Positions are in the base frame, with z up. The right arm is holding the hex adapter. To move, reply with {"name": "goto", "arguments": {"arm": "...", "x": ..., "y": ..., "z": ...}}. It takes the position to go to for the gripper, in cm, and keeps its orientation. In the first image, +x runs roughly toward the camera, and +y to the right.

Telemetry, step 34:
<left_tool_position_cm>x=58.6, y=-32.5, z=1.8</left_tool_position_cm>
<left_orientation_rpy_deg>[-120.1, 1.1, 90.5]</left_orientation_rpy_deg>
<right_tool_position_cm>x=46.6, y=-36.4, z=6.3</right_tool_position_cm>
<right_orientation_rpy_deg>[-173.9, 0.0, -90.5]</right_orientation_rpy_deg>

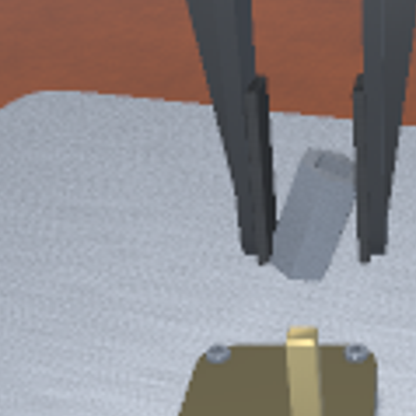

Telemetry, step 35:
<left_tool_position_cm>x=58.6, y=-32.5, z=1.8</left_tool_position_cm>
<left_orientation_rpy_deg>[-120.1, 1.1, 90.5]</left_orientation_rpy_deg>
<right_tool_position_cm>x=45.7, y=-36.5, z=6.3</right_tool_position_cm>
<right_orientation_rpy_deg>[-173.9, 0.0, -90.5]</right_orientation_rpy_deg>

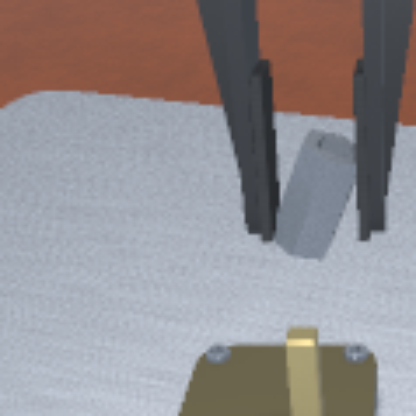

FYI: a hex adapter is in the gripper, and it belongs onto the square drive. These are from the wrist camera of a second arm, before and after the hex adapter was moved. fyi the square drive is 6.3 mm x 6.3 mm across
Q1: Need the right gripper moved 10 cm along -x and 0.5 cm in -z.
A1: {"name": "goto", "arguments": {"arm": "right", "x": 35.7, "y": -36.5, "z": 5.8}}
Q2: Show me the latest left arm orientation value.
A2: [-120.1, 1.1, 90.5]
